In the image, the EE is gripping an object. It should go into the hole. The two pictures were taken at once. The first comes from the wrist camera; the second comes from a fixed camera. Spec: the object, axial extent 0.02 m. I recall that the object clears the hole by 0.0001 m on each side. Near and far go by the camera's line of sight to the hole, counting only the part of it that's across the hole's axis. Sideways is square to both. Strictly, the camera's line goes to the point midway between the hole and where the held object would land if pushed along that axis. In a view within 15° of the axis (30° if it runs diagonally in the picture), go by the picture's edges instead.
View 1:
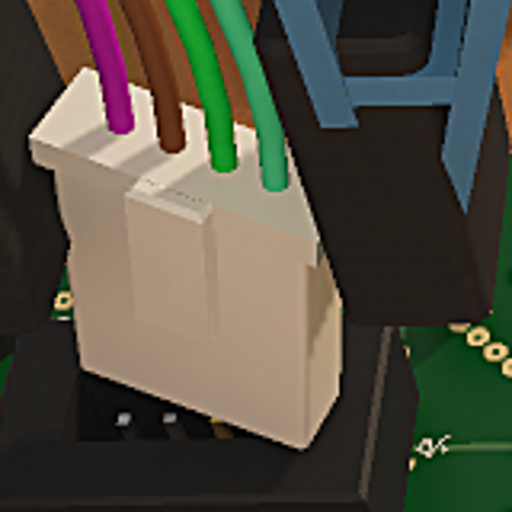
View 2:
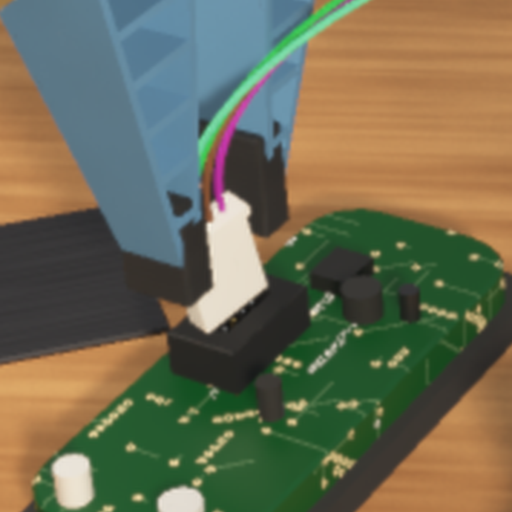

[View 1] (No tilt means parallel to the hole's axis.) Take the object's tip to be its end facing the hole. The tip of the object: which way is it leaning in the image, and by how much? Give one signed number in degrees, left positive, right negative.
12°
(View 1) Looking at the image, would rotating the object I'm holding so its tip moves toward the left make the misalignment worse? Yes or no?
Yes
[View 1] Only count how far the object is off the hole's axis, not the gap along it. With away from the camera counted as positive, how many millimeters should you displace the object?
1.1 mm
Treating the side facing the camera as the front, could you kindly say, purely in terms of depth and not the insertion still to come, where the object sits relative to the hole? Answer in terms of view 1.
In front of it
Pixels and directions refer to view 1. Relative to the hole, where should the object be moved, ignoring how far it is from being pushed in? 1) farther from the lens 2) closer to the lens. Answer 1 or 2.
1
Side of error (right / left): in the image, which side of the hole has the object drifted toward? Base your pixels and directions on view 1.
Right
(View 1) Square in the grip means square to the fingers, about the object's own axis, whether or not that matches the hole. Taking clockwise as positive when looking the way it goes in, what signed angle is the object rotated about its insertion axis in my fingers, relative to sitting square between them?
17°
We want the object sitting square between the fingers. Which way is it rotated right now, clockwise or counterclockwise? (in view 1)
Right now it's rotated clockwise, by 17°.
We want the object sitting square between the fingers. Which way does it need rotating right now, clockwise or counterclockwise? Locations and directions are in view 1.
It needs rotating counterclockwise, by 17°.
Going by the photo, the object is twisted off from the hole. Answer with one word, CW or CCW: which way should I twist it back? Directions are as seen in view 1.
CCW
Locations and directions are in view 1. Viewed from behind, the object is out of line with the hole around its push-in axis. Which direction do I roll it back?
Counterclockwise
